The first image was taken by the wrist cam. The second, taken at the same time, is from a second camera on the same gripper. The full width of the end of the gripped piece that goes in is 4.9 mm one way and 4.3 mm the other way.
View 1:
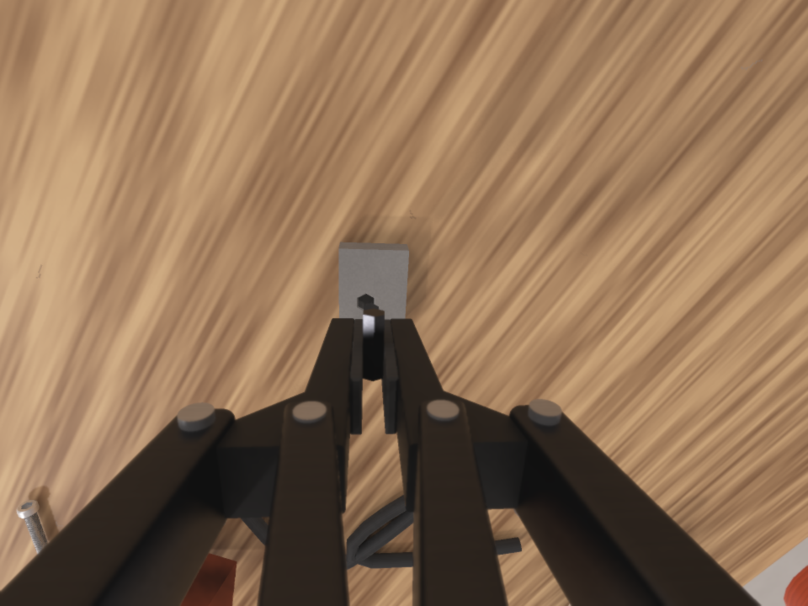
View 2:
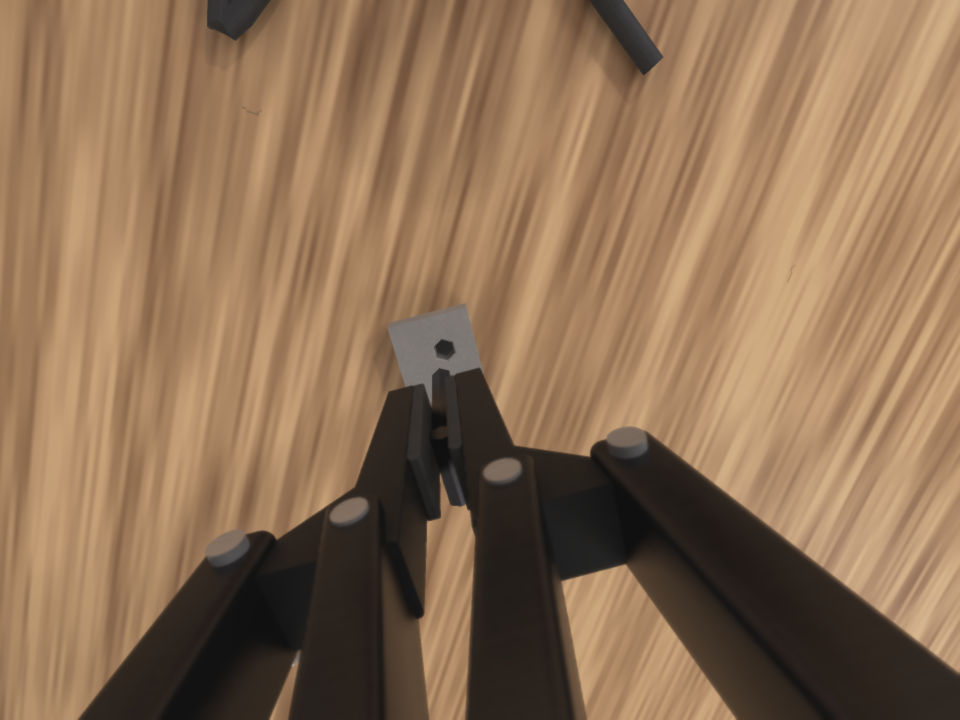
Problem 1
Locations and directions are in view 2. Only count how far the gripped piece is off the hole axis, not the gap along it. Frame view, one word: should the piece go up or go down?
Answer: up

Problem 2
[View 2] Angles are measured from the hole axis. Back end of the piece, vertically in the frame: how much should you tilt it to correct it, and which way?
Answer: 4°, up

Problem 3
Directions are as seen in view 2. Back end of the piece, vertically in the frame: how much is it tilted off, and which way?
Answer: 4°, down

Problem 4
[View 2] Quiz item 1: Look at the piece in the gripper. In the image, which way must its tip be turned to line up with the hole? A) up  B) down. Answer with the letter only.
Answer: B
